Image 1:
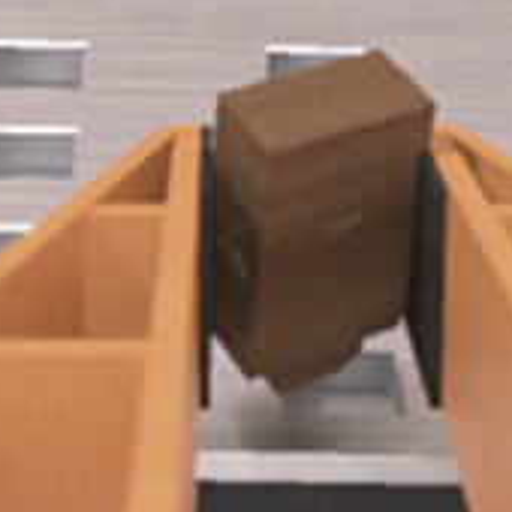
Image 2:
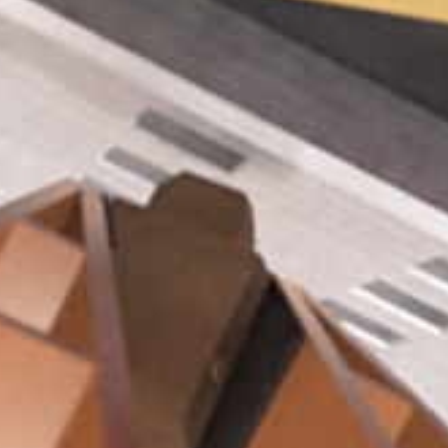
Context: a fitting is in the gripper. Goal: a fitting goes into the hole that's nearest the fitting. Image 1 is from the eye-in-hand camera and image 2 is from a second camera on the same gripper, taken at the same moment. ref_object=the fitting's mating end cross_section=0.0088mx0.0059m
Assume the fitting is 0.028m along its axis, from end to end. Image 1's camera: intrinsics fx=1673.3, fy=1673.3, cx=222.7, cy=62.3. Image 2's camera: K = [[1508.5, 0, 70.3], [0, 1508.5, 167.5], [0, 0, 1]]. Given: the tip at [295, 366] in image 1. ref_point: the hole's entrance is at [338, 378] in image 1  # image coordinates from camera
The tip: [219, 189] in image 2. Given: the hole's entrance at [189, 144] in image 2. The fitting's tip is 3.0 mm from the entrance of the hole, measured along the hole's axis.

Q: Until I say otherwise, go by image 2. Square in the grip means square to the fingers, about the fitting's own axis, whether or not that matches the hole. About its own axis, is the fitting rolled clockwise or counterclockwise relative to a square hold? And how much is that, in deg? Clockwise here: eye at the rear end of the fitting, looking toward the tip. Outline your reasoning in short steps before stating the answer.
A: Across its tip, its midline runs from [188, 177] to [250, 201]
Square in the fingers, that would run from [189, 172] to [248, 205]
So it's rolled about 29° counterclockwise
Answer: 29° counterclockwise
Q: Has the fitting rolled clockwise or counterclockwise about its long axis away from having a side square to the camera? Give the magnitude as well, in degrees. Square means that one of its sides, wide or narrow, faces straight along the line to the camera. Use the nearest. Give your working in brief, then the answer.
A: Across its tip, its midline runs from [188, 177] to [250, 201]
Square to the camera, that would run from [188, 174] to [250, 204]
So it's rolled about 19° counterclockwise
Answer: 19° counterclockwise
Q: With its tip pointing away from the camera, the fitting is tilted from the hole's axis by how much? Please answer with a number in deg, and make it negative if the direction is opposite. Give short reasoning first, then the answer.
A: If it were straight, the fitting would be seen about 73° from end-on
It's seen about 74° from end-on
Its rear end leans 74 - 73 = 1° farther from the camera, so its tip points closer to the camera
Answer: -1
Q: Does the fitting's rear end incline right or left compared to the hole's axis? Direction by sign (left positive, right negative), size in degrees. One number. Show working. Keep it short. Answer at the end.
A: Tip at [219, 189]
10 mm back along its center line: [170, 287]
If it were straight, that would be at [174, 288]
The difference has a component of 4.1 px left
At about 11.46 px/mm, that's 4.1 / 11.46 = 0.4 mm
Its rear end leans asin(0.4 / 10) = 2° that way, so its tip points right
Answer: 2
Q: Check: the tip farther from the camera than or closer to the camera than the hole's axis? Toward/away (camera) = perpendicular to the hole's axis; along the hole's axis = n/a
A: Closer
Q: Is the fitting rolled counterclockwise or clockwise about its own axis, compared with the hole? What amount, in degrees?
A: 28° counterclockwise
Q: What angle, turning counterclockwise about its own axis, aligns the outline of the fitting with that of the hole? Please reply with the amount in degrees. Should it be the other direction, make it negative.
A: -28
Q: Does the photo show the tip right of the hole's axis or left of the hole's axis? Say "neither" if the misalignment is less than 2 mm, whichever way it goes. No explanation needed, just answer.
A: Right
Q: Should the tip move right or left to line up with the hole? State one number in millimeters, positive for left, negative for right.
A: 4.1
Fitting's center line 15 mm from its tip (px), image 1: [311, 231]
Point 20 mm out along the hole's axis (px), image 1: [356, 204]
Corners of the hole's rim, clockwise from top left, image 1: [278, 345], [394, 348], [401, 412], [280, 409]
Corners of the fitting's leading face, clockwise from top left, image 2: [184, 169], [246, 192], [253, 209], [193, 186]
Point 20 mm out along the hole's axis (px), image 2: [98, 342]
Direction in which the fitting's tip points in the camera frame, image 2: [0.45, -0.86, 0.24]
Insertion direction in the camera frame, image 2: [0.41, -0.87, 0.27]
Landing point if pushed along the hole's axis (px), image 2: [232, 160]
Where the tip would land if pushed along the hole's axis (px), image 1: [293, 391]
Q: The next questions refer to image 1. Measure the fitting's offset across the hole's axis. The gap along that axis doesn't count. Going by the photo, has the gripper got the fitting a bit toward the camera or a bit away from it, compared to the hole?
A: A bit toward the camera, 2.0 mm.
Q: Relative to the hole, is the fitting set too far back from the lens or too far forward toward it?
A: Too far forward toward the lens, 2.0 mm.
